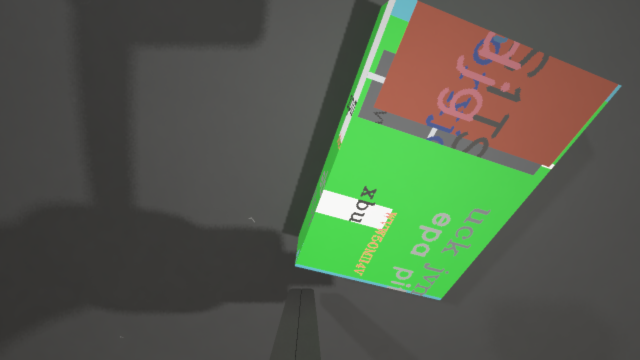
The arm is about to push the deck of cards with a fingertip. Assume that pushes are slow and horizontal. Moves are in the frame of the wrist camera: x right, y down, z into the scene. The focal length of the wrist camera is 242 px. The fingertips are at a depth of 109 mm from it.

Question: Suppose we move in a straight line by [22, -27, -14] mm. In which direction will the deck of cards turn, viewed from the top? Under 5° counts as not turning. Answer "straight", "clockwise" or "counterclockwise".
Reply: straight

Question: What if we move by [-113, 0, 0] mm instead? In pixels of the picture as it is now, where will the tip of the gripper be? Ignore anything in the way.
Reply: [51, 293]
